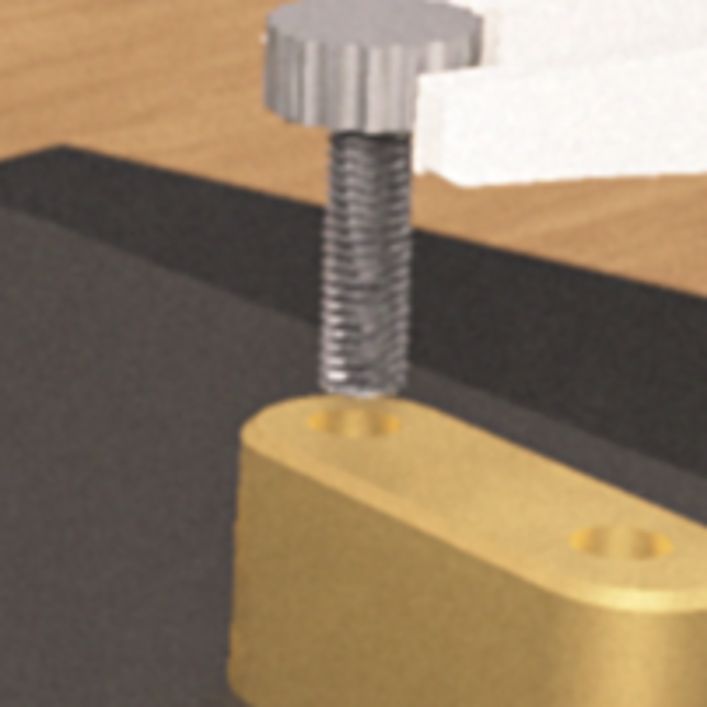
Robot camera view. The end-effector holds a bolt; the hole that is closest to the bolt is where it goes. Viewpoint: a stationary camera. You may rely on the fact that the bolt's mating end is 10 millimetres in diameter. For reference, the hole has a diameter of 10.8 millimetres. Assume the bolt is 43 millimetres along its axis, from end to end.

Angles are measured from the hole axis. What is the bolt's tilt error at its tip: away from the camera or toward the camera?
The tip is off by 3° away from the camera.

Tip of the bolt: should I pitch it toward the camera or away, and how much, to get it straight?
Toward, 3°

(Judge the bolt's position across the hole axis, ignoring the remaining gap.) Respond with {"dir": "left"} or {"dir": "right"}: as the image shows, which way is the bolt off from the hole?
{"dir": "right"}

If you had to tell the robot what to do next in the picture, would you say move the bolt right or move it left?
I'd say move it left.

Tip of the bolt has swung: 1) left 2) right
2

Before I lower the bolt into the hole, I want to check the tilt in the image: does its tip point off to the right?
Yes
